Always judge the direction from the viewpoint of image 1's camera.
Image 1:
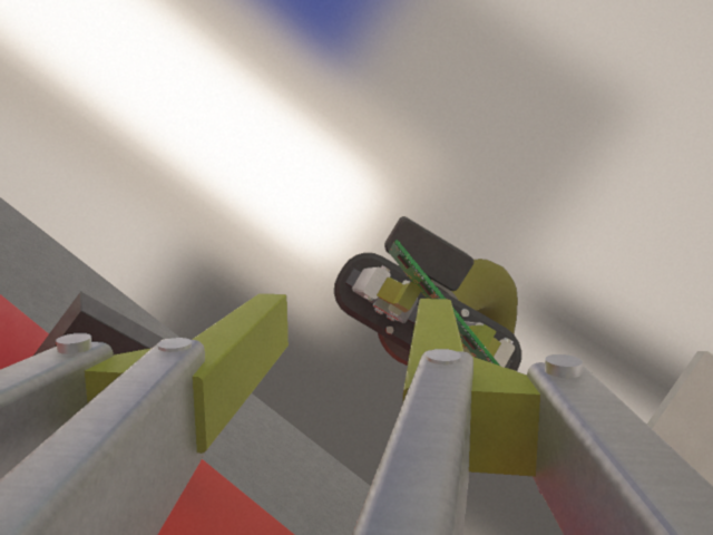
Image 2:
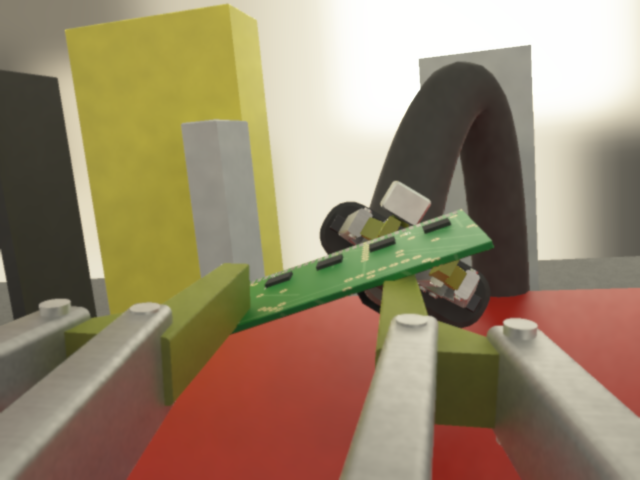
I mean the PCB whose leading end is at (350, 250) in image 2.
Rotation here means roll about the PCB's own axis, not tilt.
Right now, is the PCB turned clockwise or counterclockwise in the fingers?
clockwise
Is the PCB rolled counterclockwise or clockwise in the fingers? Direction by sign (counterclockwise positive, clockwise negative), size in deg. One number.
-20
